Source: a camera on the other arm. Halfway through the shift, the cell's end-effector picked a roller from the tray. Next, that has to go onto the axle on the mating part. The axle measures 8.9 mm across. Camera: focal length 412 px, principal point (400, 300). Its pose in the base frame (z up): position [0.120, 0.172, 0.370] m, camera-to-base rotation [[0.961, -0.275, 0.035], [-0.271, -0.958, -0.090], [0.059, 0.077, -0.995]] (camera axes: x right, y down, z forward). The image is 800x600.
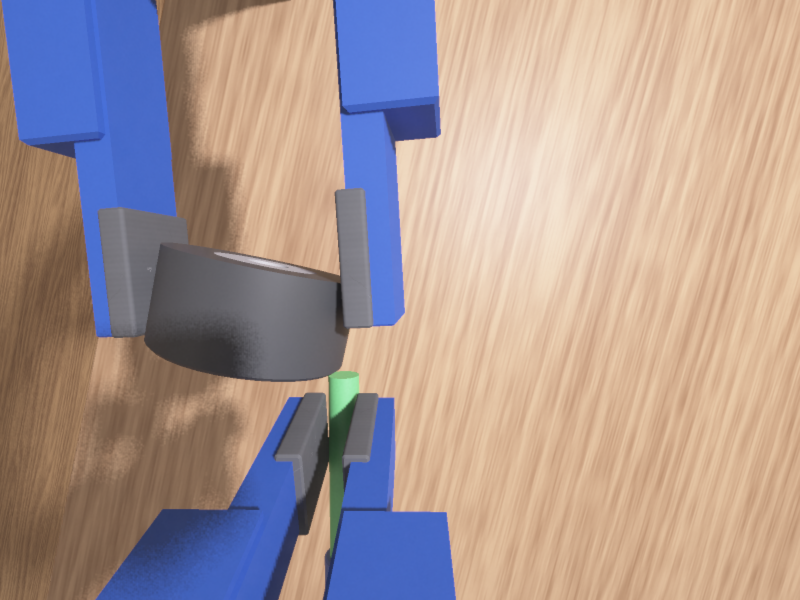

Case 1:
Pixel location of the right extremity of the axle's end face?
(359, 373)
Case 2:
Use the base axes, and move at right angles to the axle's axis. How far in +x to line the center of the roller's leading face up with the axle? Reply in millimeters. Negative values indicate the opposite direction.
20
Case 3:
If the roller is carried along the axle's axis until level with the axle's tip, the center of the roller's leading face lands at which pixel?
(251, 397)
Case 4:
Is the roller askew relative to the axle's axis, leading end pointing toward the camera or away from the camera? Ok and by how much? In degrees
Away, 3.2°
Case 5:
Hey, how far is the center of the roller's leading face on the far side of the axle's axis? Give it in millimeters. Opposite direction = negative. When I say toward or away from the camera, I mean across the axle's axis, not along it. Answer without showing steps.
-16
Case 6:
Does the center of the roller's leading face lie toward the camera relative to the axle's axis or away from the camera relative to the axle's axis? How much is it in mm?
Toward, 16 mm
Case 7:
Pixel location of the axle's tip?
(343, 374)
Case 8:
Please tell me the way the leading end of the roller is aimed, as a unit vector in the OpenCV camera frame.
[-0.22, 0.97, 0.08]
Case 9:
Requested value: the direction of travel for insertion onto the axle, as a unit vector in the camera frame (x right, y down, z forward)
[0.00, 1.00, 0.08]
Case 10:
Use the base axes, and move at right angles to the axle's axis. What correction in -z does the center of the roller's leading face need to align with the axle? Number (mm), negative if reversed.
20
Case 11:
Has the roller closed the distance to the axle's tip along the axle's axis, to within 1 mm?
No
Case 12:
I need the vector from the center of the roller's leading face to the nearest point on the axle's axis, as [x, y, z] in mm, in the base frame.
[19.7, -5.6, -19.6]
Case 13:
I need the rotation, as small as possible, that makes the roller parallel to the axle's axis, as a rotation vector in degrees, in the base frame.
[-1, 0, 12]
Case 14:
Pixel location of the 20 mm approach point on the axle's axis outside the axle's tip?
(343, 306)
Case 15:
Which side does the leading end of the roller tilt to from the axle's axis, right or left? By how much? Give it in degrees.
Left, 11.9°
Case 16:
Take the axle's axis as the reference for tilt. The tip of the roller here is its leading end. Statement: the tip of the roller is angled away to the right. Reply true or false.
false
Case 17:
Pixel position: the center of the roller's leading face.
(250, 350)
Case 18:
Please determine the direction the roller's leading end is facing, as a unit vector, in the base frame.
[-0.47, -0.88, -0.02]
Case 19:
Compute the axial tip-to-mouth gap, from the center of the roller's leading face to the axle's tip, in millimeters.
11 mm
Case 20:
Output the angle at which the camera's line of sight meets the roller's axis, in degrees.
74.8°
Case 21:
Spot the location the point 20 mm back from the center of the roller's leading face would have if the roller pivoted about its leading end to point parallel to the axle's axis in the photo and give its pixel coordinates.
(248, 266)
